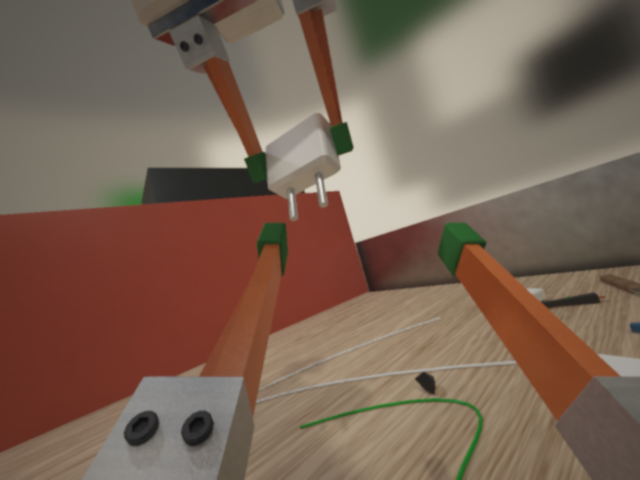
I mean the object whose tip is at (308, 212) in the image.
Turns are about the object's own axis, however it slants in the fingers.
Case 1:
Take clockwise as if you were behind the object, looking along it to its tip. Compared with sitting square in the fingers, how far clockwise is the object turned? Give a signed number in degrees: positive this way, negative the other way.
14.9

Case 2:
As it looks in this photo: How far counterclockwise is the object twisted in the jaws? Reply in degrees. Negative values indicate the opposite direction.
14.9

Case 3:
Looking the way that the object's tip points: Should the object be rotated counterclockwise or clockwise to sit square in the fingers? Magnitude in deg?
Counterclockwise, 14.9°

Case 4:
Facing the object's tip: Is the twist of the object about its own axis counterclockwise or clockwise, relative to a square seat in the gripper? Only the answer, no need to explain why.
Counterclockwise
